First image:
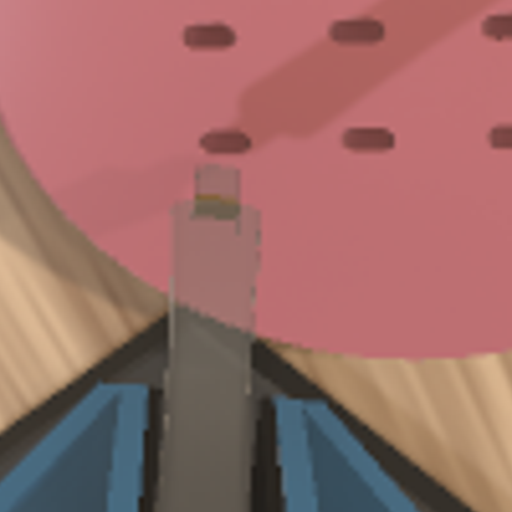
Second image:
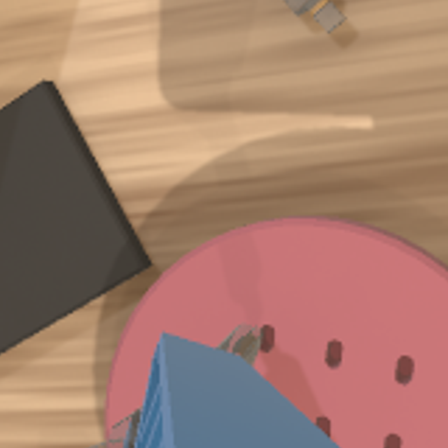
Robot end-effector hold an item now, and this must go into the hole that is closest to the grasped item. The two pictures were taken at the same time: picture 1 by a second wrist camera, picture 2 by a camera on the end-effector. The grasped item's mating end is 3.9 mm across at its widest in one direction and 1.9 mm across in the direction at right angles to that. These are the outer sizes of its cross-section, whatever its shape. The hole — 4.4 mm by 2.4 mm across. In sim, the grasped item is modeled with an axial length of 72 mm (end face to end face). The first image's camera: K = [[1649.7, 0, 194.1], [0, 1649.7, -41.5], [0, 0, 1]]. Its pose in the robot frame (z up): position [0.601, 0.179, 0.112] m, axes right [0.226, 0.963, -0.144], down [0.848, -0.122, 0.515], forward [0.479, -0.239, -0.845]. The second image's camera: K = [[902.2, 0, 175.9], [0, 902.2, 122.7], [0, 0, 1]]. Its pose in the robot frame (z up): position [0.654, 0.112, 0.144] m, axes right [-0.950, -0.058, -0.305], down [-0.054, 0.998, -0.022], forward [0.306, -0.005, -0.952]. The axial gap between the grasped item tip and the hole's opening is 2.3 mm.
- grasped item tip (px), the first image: [218, 172]
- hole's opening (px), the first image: [225, 143]
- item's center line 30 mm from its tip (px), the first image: [204, 462]
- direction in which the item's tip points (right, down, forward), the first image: [0.04, -0.58, 0.82]
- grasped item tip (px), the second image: [255, 337]
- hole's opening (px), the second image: [266, 338]
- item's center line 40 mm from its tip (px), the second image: [151, 429]
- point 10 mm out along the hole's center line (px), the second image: [252, 352]
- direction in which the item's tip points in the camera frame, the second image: [0.39, -0.06, 0.92]
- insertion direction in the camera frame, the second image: [0.31, 0.02, 0.95]
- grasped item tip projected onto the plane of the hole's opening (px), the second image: [258, 334]
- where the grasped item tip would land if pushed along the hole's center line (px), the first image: [222, 155]

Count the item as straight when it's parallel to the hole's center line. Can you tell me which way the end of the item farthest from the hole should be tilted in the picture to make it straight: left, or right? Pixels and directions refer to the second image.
Right

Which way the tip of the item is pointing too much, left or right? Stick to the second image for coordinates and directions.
It points too much to the right.

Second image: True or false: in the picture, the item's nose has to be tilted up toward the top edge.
False

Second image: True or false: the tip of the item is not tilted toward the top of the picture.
False

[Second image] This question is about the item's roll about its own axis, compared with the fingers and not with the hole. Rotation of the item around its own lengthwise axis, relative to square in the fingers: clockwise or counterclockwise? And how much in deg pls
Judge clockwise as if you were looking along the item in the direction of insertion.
Unclear from this view: somewhere between 13° clockwise and 15° counterclockwise. A closer look or another angle would help.

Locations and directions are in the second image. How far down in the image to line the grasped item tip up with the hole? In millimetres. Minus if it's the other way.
0.6

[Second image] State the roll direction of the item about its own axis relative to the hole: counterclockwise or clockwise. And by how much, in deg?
Can't tell exactly from this view: probably between 33° clockwise and 5° clockwise. I'd look again from closer, or from another side.

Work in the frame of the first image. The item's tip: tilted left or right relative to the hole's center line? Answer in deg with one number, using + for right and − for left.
-6

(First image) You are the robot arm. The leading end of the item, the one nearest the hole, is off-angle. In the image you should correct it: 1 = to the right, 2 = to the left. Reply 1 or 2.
1
